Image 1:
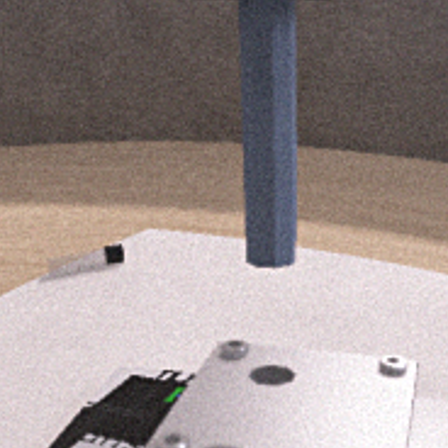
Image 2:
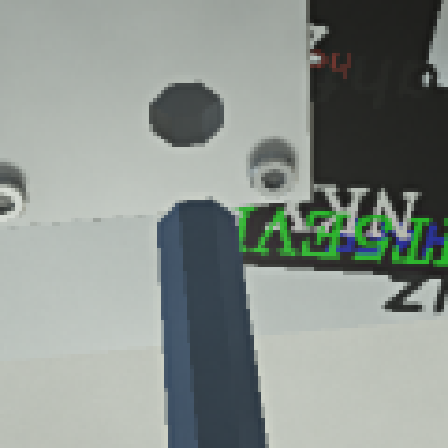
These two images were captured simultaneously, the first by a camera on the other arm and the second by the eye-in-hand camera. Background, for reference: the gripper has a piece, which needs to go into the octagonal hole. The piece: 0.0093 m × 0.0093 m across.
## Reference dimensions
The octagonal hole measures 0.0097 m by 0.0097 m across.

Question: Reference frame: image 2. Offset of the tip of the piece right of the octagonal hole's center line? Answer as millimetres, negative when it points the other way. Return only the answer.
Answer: 0.0

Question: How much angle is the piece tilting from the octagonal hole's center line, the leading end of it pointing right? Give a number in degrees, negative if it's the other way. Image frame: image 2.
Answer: 0
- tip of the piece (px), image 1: (271,260)
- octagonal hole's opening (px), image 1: (272,375)
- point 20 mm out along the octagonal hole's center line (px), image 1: (271,287)
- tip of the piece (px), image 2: (197,232)
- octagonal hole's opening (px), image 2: (186,114)
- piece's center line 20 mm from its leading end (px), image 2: (208,348)
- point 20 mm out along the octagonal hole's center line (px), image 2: (195,203)
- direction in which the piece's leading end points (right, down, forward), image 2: [-0.11, -0.45, 0.89]
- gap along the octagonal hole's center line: 25.7 mm
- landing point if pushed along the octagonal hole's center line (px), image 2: (186,115)
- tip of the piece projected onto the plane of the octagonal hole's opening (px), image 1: (272,375)
